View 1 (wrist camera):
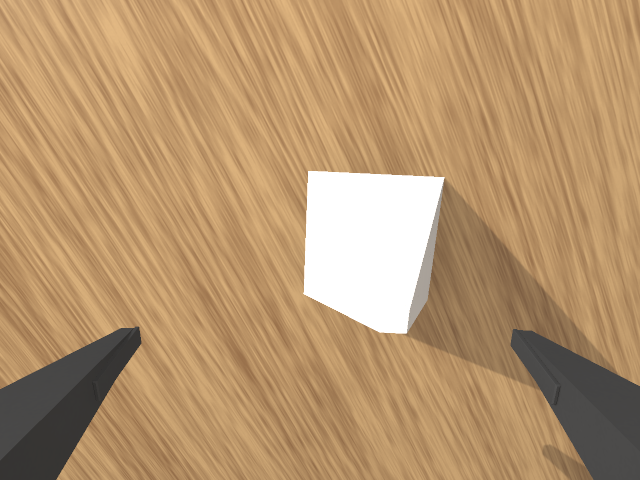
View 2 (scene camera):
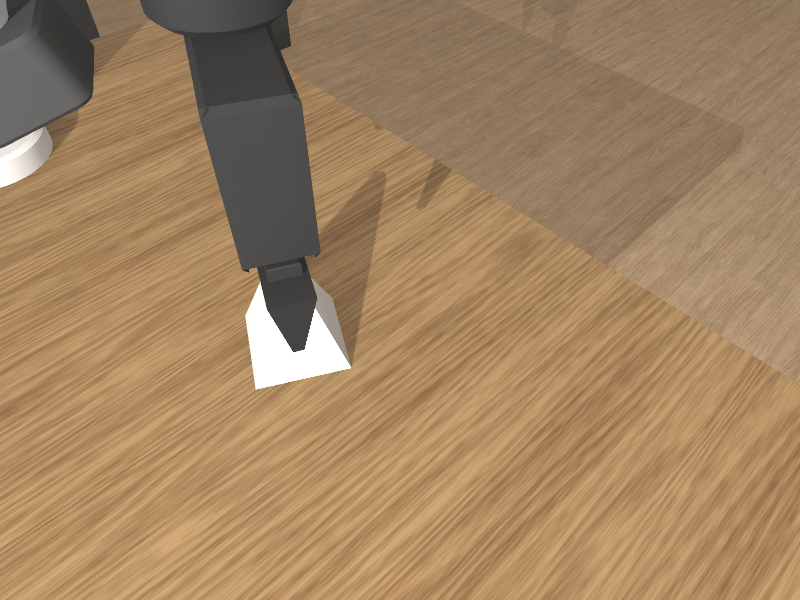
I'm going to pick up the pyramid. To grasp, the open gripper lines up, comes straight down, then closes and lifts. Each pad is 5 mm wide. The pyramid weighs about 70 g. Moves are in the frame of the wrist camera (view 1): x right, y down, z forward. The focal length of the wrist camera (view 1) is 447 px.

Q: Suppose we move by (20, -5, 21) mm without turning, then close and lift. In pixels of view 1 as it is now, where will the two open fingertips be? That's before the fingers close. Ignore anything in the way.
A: (240, 301) and (550, 302)

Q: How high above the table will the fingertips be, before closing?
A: 60 mm

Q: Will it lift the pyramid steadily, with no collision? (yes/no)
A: yes

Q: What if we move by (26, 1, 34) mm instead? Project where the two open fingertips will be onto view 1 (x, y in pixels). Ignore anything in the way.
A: (263, 315) and (546, 316)

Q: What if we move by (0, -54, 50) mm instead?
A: (197, 152) and (450, 153)

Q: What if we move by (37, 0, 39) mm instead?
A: (298, 309) and (571, 311)
